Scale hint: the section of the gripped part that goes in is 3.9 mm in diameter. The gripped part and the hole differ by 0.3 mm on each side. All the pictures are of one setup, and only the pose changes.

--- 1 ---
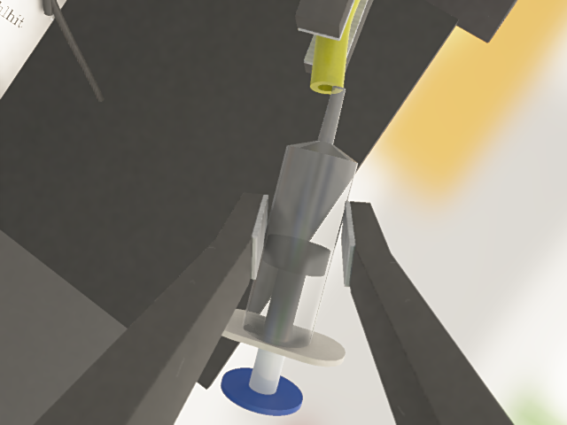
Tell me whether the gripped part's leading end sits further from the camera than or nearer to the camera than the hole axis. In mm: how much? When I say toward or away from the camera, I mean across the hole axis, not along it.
nearer, 5.7 mm
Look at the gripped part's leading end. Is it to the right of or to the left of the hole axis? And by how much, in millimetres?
right, 3.1 mm
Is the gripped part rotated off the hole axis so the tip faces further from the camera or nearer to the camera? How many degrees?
nearer, 12 deg
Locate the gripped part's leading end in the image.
(339, 87)
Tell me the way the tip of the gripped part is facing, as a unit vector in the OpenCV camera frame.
[0.24, -0.97, -0.10]

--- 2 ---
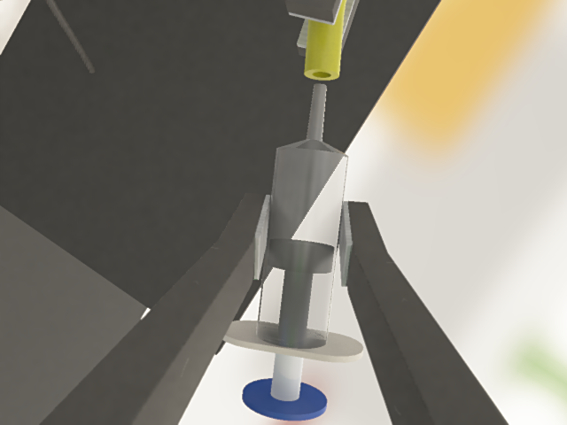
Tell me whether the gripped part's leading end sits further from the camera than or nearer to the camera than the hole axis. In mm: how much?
further, 3.3 mm
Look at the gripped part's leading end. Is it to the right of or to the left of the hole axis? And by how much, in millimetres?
left, 0.1 mm
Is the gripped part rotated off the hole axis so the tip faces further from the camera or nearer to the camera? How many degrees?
nearer, 4 deg
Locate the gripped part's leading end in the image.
(320, 85)
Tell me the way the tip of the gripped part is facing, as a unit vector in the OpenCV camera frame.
[0.11, -0.99, -0.05]
